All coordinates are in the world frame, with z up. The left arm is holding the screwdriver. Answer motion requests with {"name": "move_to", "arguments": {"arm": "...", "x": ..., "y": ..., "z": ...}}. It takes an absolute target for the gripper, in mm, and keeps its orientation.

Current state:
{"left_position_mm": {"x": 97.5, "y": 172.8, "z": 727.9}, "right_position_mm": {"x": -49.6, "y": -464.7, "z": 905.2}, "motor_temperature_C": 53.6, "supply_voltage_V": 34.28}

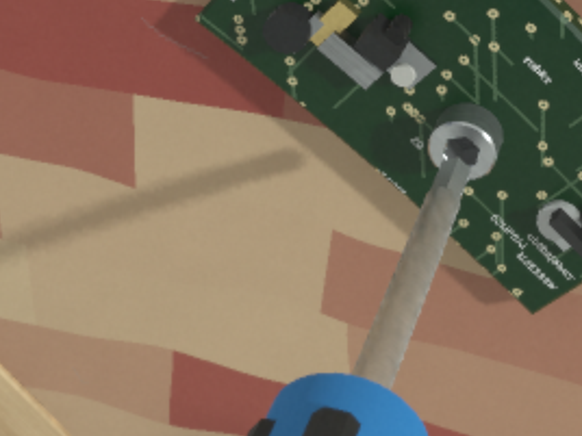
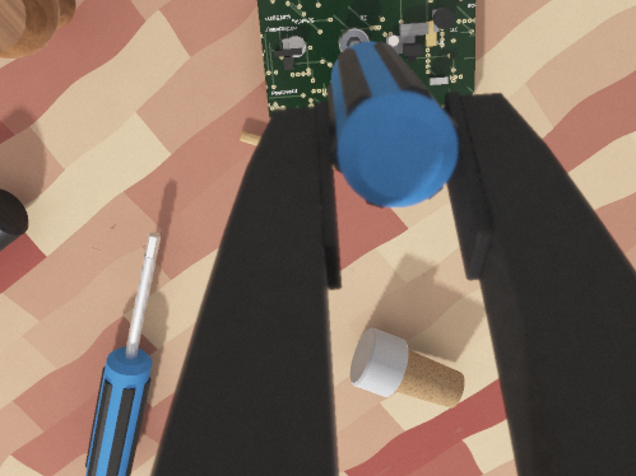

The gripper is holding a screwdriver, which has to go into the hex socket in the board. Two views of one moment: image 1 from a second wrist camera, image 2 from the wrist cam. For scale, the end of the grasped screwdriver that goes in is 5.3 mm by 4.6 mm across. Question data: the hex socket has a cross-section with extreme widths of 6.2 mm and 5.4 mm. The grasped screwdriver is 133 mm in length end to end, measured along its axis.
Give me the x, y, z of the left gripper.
{"x": 97.5, "y": 172.8, "z": 727.9}
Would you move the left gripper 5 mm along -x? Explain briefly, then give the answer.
Now at {"x": 97.5, "y": 172.8, "z": 727.9}
Move by {"x": -5.0, "y": 0.0, "z": 0.0}
x: 97.5 - 5.0 = 92.5
y: 172.8 + 0.0 = 172.8
z: 727.9 + 0.0 = 727.9
Answer: {"name": "move_to", "arguments": {"arm": "left", "x": 92.5, "y": 172.8, "z": 727.9}}
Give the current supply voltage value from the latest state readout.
34.28 V
